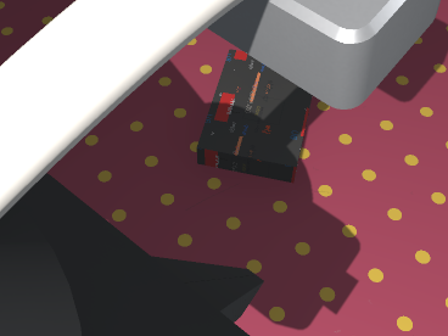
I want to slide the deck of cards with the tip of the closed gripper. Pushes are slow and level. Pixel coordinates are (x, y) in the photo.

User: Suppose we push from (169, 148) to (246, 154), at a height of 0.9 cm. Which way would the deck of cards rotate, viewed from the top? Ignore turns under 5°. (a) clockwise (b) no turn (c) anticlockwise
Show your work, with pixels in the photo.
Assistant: In the photo, it goes mostly right.
The center of mass is at (259, 112).
The push's line passes below the center of mass.
Pushing right, below the center of mass, turns it counterclockwise.
Answer: c
